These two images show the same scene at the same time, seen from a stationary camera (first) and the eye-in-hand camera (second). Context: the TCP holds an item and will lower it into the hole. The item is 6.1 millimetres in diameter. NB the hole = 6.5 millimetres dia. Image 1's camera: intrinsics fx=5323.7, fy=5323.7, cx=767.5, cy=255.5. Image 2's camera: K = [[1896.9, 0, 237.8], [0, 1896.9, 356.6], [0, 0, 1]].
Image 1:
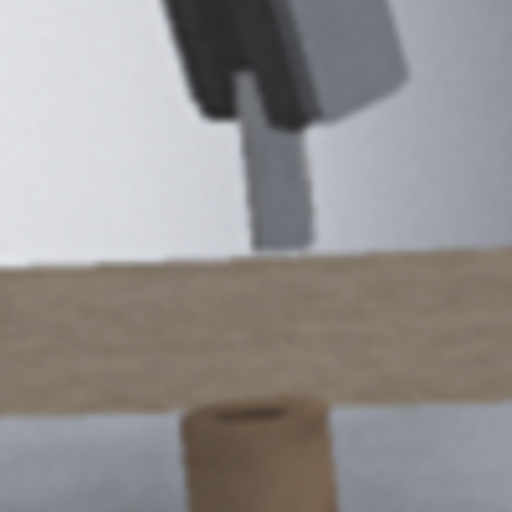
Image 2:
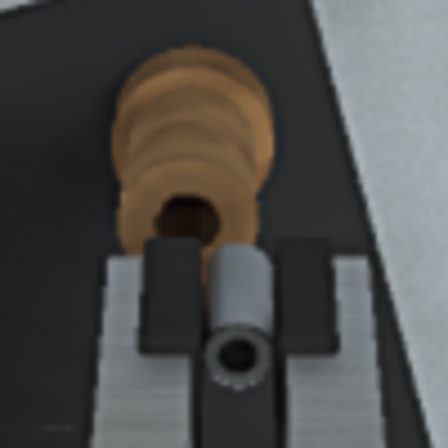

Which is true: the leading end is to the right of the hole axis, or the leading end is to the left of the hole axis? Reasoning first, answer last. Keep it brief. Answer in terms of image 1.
Leading end at (284, 246), hole at (253, 413)
Gap along the axis ≈ 16.0 mm
Pushed straight in, it lands at (302, 415)
Its miss has a component of 48.3 px right
Scale that way ≈ 10.83 px/mm
Offset = 48.3 / 10.83 = 4.5 mm
Answer: Right
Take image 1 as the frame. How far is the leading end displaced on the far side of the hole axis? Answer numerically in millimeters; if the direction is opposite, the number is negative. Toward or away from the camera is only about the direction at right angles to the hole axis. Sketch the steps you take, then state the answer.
Image 1: leading end at (284, 246), hole at (253, 413)
Image 2: leading end at (238, 273), hole at (187, 225)
Let g be the gap along the axis, d the offset away from image 1's camera, and s the offset to the right in image 1
s ≈ 4.5 mm
In image 1 it looks 14.9 mm out along the axis: 0.98 g + 0.22 d = 14.9
In image 2 it looks 5.0 mm across the axis (right is positive): -0.87 d + 0.5 s = 5.0
Solving: g = 15.9 mm, d = -3.2 mm
Answer: -3.2
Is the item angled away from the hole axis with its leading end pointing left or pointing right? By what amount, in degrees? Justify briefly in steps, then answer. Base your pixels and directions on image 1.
Leading end at (284, 246)
10 mm back along its center line: (273, 139)
If it were straight, that would be at (273, 139)
The difference has a component of 0.0 px right
At about 10.97 px/mm, that's 0.0 / 10.97 = 0.0 mm
Its tail end leans asin(0.0 / 10) = 0° that way
Answer: 0°
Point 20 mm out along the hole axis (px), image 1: (231, 202)
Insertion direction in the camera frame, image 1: [0.08, 0.98, 0.20]
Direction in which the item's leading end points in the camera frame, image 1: [0.08, 0.98, 0.20]
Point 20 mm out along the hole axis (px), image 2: (182, 311)
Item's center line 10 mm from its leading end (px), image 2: (238, 320)
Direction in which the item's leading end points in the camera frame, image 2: [0.00, -0.45, 0.89]
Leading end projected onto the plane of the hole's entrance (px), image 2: (238, 207)
